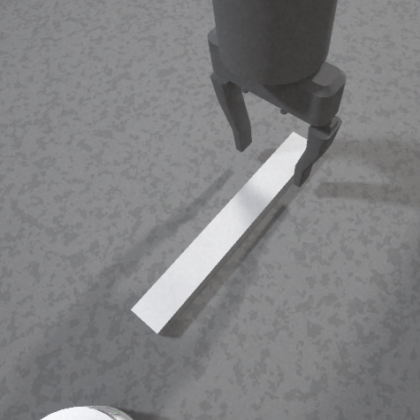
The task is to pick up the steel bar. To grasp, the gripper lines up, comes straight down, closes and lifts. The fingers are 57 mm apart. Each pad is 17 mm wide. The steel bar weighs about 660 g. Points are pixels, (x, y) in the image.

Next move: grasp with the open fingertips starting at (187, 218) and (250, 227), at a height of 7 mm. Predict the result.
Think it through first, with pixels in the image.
Way in: a finger hits the steel bar at (253, 216).
Answer: A finger hits the steel bar on the way in.
